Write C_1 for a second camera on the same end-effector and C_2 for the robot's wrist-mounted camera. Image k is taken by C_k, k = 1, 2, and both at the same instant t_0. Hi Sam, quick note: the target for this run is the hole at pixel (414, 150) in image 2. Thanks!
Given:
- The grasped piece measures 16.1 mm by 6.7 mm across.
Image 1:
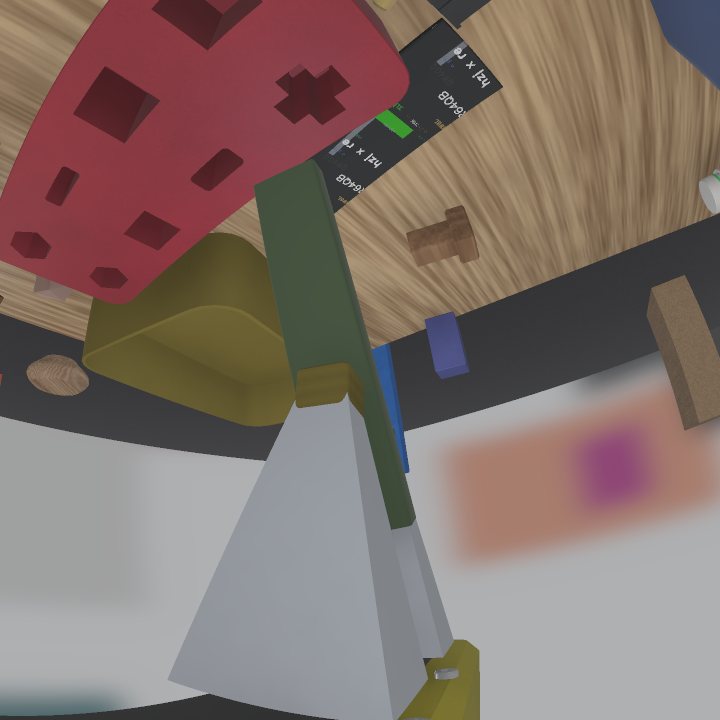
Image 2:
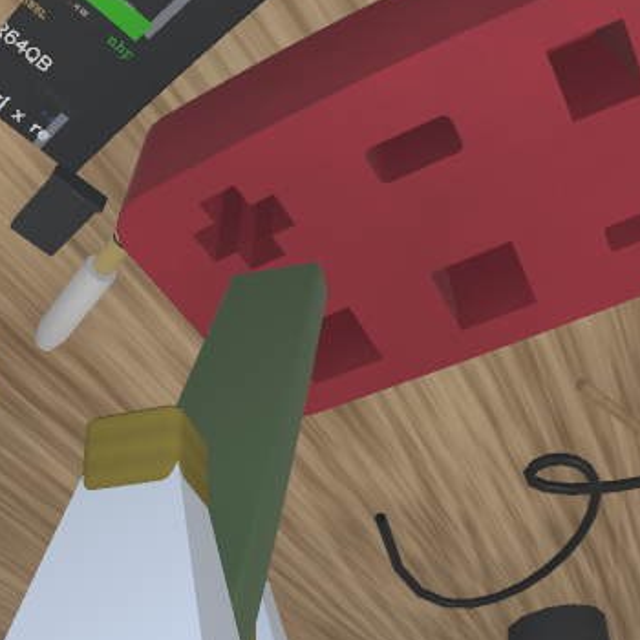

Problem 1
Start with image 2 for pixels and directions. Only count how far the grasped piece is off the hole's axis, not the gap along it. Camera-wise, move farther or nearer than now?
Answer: Nearer
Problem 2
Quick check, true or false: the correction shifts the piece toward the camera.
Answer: True
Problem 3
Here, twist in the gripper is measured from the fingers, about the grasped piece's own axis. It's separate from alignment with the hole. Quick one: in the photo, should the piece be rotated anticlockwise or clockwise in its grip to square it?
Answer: It should be rotated clockwise in its grip.
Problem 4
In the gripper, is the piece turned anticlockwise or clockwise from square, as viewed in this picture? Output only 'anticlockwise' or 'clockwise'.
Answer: anticlockwise
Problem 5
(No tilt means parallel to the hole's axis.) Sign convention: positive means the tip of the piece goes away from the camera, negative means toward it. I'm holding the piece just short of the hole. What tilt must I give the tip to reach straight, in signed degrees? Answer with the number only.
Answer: -12.3
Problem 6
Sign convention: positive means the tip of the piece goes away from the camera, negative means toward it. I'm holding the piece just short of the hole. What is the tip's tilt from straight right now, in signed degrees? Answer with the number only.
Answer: 12.3
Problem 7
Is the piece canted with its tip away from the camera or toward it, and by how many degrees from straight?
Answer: Tip away from the camera, 12.3°
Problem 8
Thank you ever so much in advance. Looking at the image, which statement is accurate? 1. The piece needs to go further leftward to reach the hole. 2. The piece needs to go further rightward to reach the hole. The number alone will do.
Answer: 2
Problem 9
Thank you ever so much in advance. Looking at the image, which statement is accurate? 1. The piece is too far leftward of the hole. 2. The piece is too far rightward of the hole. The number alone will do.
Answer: 1
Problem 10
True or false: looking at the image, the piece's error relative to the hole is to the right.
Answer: False
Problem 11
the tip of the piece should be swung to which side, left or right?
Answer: left
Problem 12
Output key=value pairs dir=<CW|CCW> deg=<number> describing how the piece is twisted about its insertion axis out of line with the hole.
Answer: dir=CW deg=15.5
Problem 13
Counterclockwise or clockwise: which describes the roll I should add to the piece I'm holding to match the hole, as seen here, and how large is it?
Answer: Counterclockwise, 15.5°.
